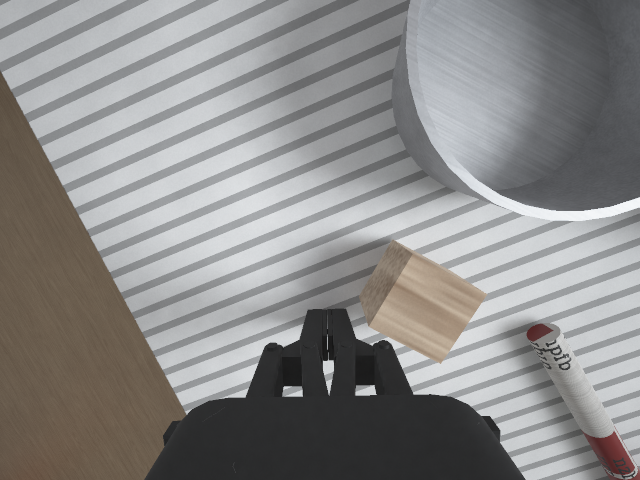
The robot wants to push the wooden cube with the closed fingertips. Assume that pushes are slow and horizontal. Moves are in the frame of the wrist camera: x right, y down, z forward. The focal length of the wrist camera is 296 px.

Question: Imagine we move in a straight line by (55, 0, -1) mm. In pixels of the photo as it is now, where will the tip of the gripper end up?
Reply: (426, 320)

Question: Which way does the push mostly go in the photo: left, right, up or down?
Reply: right

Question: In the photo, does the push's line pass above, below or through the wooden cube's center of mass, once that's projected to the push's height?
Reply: Below it

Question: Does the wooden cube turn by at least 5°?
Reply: Yes

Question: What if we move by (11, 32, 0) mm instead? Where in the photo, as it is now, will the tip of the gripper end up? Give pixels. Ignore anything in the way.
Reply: (346, 377)
